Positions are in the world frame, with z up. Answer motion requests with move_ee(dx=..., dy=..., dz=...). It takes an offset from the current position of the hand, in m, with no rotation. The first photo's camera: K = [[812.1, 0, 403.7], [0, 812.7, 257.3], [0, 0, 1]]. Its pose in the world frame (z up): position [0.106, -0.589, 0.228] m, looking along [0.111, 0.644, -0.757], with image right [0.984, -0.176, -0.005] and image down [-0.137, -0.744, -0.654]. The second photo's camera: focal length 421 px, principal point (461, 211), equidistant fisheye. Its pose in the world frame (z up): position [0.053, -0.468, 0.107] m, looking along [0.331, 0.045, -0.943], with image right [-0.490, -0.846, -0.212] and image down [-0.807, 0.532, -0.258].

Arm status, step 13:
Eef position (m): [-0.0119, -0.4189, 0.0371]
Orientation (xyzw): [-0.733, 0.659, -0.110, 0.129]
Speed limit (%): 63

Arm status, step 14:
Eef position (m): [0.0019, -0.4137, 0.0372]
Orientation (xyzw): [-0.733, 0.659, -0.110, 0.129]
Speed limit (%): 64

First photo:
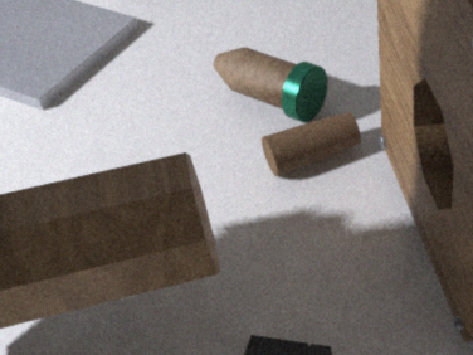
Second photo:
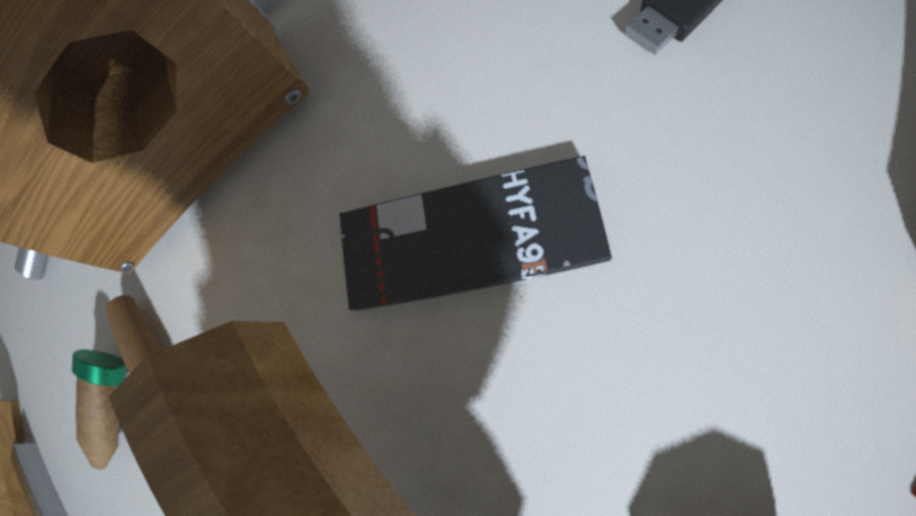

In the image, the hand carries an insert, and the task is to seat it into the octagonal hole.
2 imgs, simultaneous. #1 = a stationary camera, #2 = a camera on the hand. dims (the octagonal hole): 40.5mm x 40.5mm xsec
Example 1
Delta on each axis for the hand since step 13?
[0.0138, 0.0052, 0.0001]
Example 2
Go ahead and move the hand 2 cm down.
move_ee(dx=0.0000, dy=0.0000, dz=-0.0200)
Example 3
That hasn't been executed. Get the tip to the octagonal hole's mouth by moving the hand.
move_ee(dx=0.0728, dy=0.0044, dz=0.0119)
